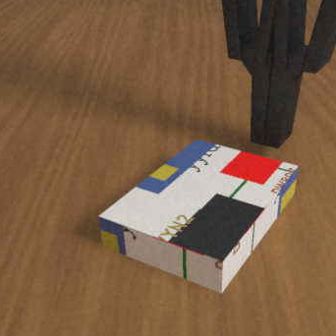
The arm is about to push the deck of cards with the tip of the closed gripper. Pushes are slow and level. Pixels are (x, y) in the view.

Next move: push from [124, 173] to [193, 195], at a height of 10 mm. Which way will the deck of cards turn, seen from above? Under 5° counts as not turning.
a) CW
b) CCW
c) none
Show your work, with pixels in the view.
In the view, it goes mostly right.
The center of mass is at [206, 203].
The push's line passes through the center of mass.
Pushing right, through the center of mass, slides it with almost no turn.
Answer: c
